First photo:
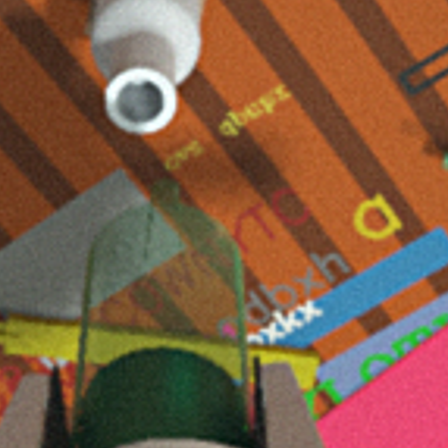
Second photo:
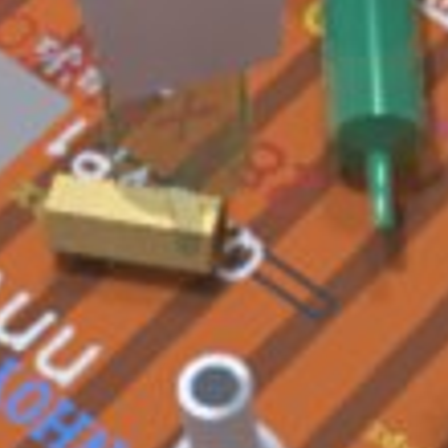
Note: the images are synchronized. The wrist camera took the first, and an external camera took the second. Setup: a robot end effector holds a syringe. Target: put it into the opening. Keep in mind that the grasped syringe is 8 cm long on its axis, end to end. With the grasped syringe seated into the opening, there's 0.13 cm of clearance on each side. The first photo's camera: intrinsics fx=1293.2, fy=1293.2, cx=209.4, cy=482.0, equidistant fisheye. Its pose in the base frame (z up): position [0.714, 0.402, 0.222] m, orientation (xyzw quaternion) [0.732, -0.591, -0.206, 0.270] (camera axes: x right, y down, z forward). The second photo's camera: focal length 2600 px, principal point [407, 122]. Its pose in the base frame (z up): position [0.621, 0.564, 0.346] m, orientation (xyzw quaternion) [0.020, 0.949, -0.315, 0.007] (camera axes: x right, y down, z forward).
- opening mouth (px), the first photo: [140, 101]
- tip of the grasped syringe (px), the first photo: [165, 190]
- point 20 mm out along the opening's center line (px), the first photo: [135, 165]
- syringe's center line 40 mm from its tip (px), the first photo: [162, 410]
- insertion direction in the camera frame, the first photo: [-0.02, -0.64, 0.77]
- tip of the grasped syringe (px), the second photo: [188, 245]
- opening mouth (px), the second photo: [214, 386]
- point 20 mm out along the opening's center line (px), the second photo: [200, 300]
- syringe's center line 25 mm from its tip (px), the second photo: [177, 117]
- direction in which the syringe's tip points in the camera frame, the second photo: [-0.02, 0.61, 0.79]
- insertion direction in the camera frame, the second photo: [0.03, 0.60, 0.80]
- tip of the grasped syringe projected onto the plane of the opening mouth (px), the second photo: [208, 362]
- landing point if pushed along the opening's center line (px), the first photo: [167, 100]
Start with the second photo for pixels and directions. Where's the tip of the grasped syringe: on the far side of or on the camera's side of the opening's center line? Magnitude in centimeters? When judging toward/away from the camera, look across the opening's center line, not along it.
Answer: far side, 0.36 cm
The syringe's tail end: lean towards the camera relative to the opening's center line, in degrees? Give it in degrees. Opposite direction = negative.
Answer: -0.4
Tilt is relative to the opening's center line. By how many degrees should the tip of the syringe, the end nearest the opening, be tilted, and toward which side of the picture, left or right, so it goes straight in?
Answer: 2.6° to the right
